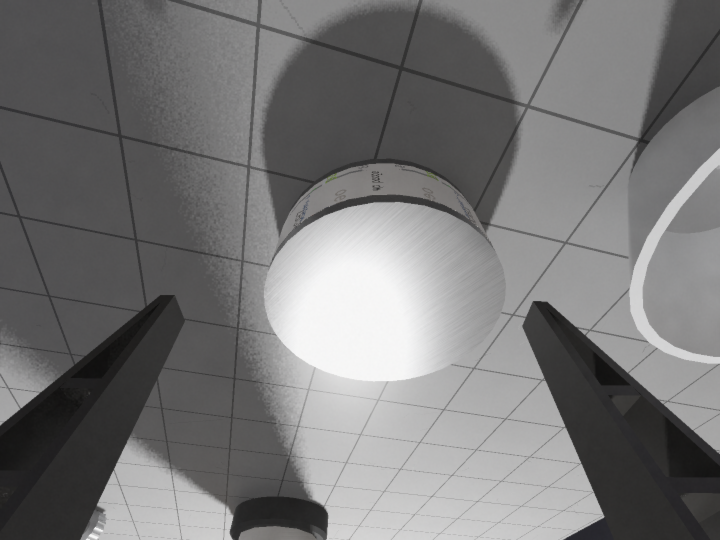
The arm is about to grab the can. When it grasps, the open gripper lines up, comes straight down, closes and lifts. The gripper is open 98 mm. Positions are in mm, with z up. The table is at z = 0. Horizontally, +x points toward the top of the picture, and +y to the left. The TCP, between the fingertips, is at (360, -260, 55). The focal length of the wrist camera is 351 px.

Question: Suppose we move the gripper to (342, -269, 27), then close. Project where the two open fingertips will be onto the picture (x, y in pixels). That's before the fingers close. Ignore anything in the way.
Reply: (250, 292) and (510, 296)

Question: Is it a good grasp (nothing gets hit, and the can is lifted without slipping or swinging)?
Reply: Yes.
